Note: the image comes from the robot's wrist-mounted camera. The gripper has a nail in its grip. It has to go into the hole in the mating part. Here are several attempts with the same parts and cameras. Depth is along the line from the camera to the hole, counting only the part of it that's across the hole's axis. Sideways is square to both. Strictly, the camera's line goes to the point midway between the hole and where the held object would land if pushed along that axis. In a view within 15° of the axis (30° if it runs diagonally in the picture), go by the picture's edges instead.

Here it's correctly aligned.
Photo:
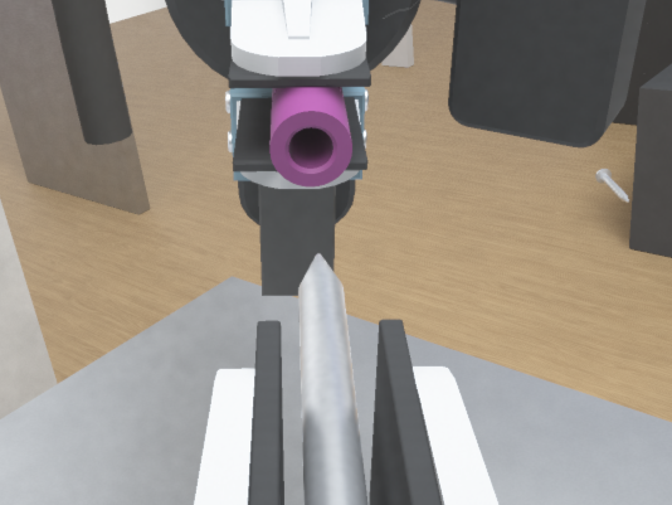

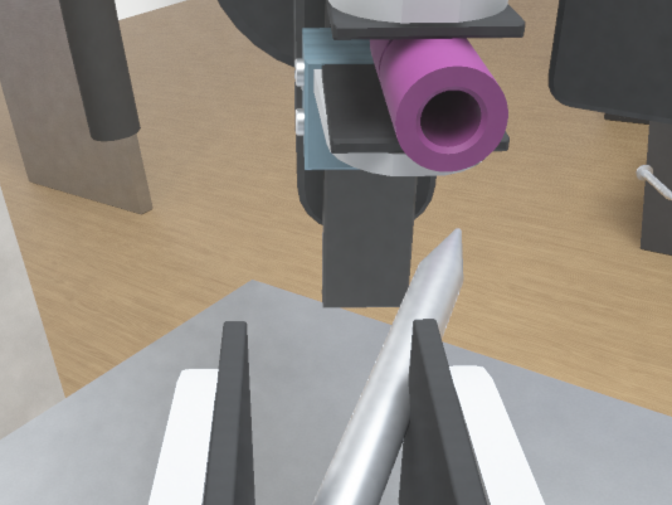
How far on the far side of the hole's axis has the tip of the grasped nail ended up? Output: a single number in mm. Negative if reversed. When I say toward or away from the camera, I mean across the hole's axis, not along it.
+8.6
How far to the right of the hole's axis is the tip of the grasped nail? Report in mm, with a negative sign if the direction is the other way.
-3.4
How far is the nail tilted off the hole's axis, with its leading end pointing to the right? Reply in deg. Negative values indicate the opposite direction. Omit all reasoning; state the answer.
+27
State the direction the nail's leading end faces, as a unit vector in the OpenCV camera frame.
[0.40, -0.63, 0.67]

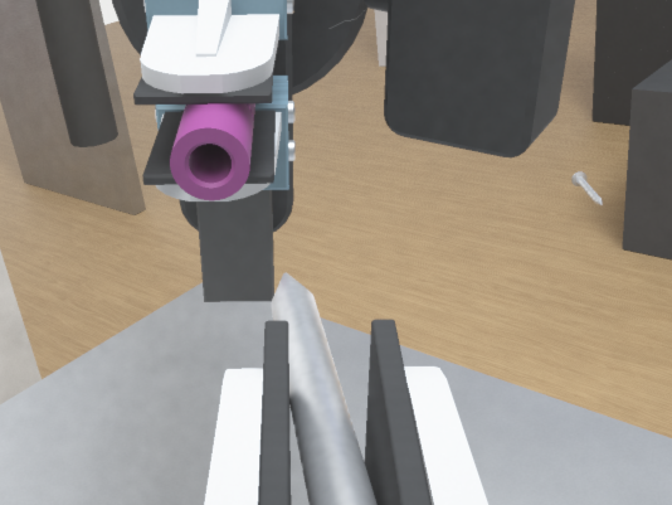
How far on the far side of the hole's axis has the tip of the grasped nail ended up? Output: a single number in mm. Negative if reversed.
-2.1
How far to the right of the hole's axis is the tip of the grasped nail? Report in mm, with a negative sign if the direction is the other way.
+10.0
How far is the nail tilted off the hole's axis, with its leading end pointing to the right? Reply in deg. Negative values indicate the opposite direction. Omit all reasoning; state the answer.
-6
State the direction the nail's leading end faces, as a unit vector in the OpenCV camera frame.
[-0.11, -0.41, 0.91]

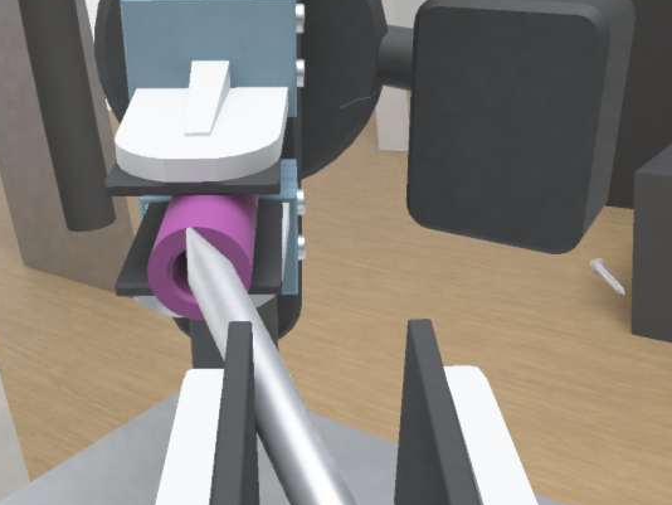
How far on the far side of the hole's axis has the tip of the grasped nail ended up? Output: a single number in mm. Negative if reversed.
-6.3
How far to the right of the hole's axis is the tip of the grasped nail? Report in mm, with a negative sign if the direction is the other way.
-2.0
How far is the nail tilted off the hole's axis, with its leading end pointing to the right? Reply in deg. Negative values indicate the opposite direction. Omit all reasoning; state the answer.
-27
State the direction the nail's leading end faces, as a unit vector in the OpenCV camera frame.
[-0.39, -0.64, 0.66]

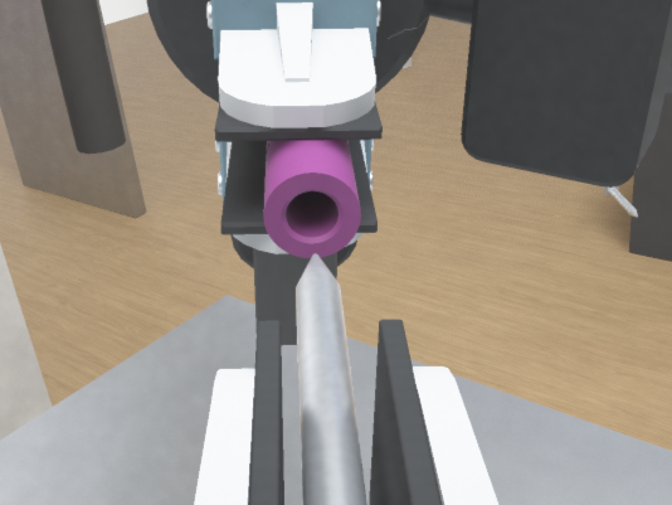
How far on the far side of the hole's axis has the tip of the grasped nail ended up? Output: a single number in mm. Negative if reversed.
+0.1
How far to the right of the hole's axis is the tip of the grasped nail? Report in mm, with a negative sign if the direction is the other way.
0.0
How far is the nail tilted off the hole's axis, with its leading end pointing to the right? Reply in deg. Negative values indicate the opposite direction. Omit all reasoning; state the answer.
0
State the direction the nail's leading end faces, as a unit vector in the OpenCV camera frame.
[-0.01, -0.50, 0.86]

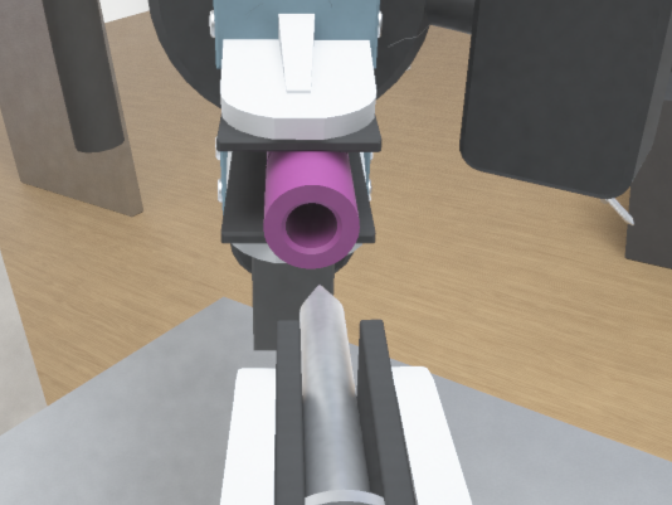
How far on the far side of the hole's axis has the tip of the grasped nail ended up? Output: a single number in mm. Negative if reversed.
+2.4
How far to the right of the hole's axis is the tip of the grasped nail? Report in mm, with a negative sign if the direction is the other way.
+0.4
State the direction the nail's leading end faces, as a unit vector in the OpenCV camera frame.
[0.00, -0.34, 0.94]

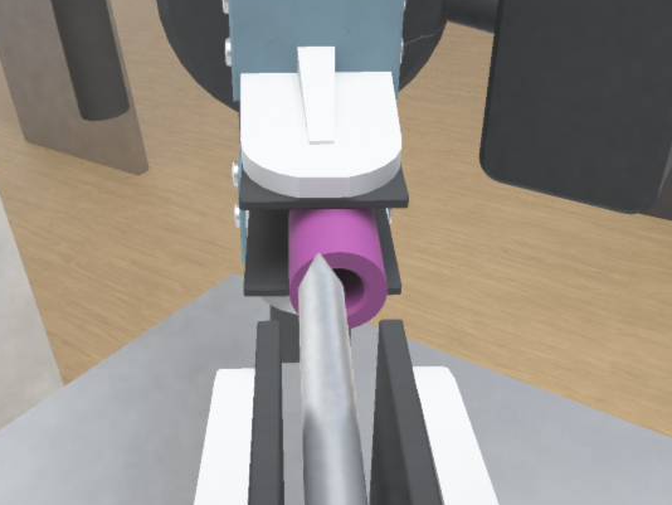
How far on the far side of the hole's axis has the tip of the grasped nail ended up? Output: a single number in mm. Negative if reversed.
-7.1
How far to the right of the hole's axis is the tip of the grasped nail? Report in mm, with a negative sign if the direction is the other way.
-1.8
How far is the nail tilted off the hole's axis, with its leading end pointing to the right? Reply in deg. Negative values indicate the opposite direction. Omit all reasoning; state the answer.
0
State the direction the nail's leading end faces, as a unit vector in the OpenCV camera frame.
[-0.01, -0.50, 0.86]

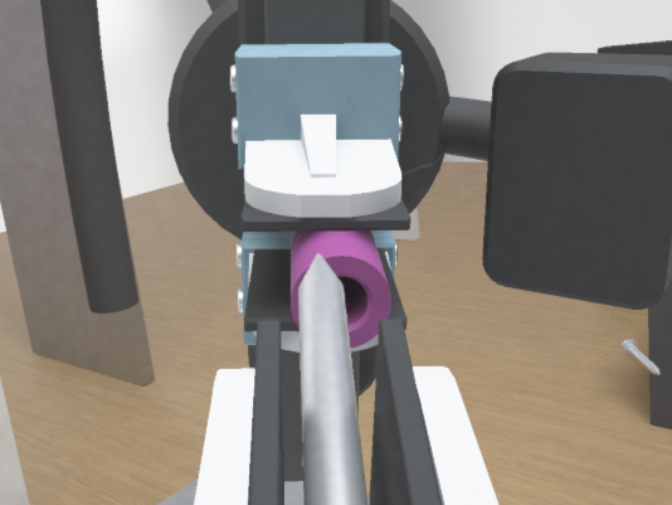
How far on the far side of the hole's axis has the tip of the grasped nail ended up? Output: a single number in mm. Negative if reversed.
-6.3
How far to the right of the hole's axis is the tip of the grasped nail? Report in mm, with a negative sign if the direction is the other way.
-1.7
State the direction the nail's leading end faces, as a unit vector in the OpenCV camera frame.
[-0.01, -0.50, 0.86]
